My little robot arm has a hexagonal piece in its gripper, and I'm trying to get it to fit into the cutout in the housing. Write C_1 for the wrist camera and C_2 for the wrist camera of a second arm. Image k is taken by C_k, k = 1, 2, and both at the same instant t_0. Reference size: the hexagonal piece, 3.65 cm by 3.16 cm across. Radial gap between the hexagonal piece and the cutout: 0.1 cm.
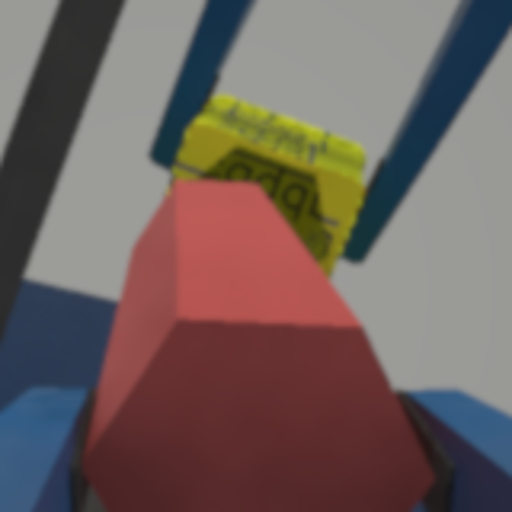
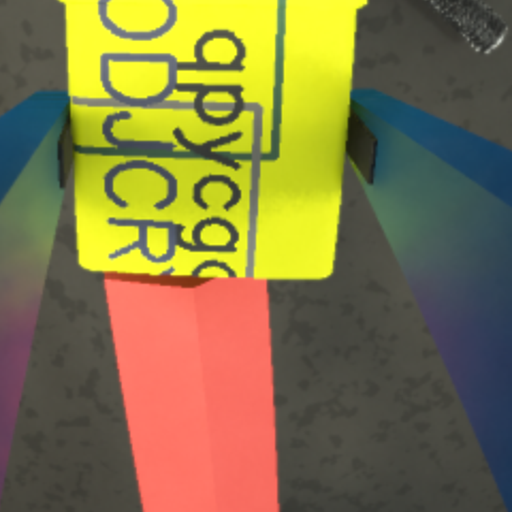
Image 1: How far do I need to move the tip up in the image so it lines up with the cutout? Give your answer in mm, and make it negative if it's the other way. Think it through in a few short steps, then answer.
Tip at [212, 250], cutout at [251, 225]
Gap along the axis ≈ 10.5 mm
Pushed straight in, it lands at [218, 240]
Its miss has a component of 16.0 px down in the image
Scale that way ≈ 4.15 px/mm
Offset = 16.0 / 4.15 = 3.9 mm
So: 3.9
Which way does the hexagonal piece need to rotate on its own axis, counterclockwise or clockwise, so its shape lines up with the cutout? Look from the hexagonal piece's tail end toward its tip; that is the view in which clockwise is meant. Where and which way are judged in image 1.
clockwise
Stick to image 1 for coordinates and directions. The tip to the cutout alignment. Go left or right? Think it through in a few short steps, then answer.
Tip at [212, 250], cutout at [251, 225]
Gap along the axis ≈ 10.5 mm
Pushed straight in, it lands at [218, 240]
Its miss has a component of 33.7 px left
Scale that way ≈ 4.23 px/mm
Offset = 33.7 / 4.23 = 8.0 mm
So: right
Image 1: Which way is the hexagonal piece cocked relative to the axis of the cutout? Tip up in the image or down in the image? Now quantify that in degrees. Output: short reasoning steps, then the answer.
Tip at [212, 250]
50 mm back along its center line: [222, 295]
If it were straight, that would be at [181, 313]
The difference has a component of 19.1 px up in the image
At about 5.28 px/mm, that's 19.1 / 5.28 = 3.6 mm
Its tail end leans asin(3.6 / 50) = 4° that way, so its tip points down in the image
So: 4 degrees down
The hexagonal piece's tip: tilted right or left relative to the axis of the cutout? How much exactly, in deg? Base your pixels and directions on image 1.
9 degrees left
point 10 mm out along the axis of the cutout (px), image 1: [248, 235]
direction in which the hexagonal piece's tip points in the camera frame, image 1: [0.01, -0.20, 0.98]
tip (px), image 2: [178, 248]
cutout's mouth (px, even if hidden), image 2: [209, 221]
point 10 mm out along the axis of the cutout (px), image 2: [208, 264]
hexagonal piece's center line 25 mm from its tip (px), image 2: [190, 349]
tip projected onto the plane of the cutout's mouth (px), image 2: [179, 204]
